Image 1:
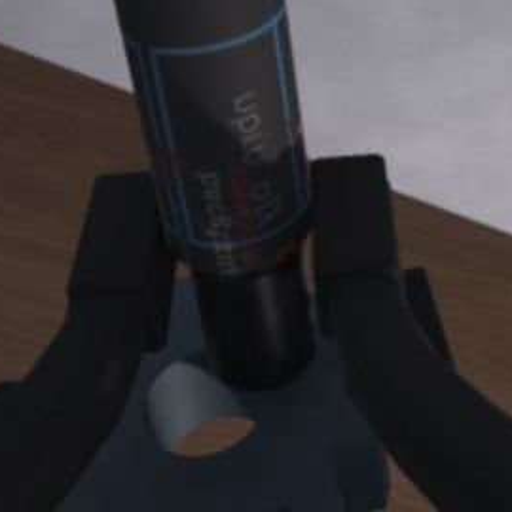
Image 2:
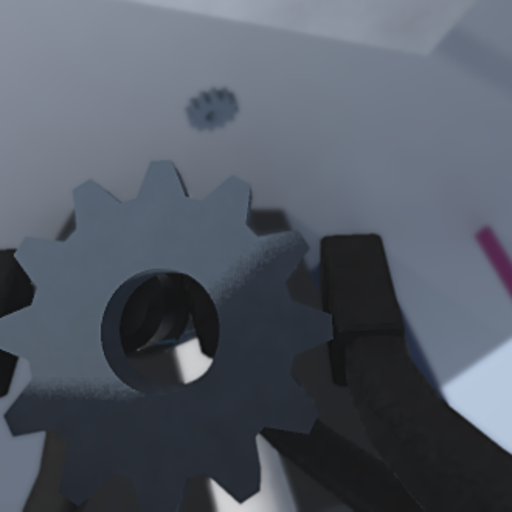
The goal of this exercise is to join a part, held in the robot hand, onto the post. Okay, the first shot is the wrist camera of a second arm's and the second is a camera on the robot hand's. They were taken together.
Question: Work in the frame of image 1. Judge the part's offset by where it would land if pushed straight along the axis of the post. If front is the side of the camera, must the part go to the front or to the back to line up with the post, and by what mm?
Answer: To the back, 3.3 mm.

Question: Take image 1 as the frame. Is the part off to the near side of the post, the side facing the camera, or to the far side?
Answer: near

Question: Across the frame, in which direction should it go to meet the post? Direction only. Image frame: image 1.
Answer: right
